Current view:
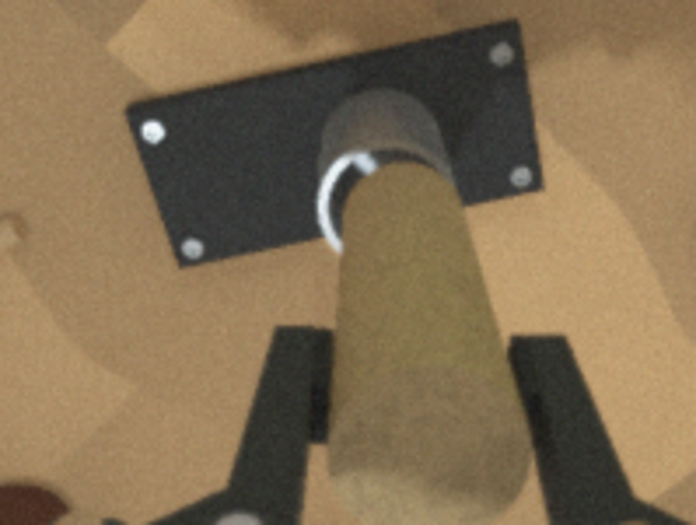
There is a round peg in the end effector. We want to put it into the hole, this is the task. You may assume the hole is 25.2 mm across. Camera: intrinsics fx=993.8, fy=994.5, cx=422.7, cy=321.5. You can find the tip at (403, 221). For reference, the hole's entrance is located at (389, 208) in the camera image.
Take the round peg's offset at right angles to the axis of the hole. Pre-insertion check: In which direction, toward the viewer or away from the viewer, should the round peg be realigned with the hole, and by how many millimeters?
Toward the viewer, 1.4 mm
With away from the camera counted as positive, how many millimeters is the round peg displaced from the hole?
1.4 mm
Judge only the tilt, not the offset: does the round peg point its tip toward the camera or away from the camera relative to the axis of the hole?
Away
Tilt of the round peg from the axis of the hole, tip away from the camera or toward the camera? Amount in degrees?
4° away
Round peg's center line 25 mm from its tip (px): (408, 265)
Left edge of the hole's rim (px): (328, 216)
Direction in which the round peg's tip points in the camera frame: [-0.05, -0.40, 0.91]
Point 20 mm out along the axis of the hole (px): (394, 247)
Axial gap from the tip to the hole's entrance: 4.9 mm
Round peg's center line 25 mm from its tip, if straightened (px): (411, 274)
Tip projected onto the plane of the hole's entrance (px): (402, 212)
